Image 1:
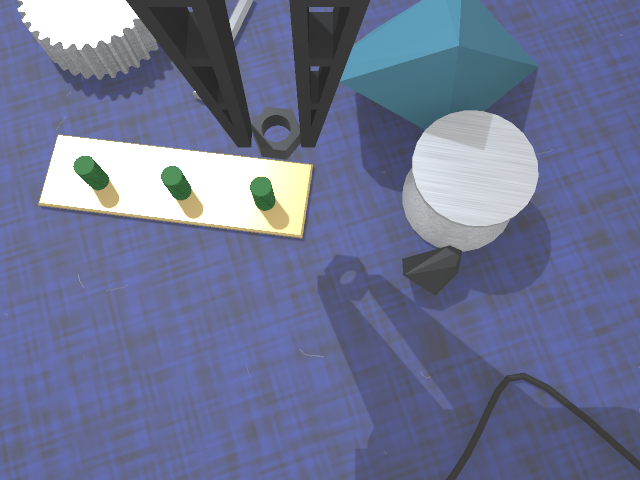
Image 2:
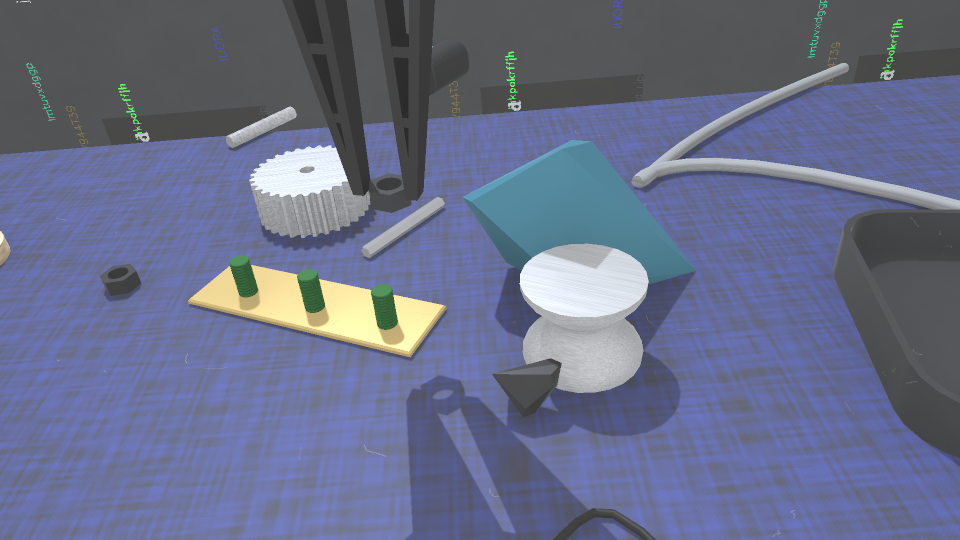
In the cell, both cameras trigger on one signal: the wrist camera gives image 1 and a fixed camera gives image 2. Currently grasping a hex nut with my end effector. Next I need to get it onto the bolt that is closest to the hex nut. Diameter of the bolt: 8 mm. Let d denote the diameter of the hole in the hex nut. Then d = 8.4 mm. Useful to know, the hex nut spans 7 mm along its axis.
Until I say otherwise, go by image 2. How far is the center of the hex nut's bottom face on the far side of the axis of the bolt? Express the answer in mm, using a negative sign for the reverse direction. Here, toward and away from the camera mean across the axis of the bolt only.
-3
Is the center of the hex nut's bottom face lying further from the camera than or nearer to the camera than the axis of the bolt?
nearer
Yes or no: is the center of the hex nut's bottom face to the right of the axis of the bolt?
yes
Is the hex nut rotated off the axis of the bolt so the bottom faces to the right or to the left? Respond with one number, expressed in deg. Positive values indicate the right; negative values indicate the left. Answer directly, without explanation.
-1
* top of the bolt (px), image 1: [260, 186]
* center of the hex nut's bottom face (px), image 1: [277, 138]
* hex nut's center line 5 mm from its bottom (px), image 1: [276, 131]
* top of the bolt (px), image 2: [381, 290]
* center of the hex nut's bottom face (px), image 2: [391, 202]
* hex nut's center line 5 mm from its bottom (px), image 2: [389, 188]
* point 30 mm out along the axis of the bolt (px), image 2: [368, 217]
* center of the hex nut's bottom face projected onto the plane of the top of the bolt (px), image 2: [405, 291]
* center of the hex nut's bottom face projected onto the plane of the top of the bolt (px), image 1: [286, 184]
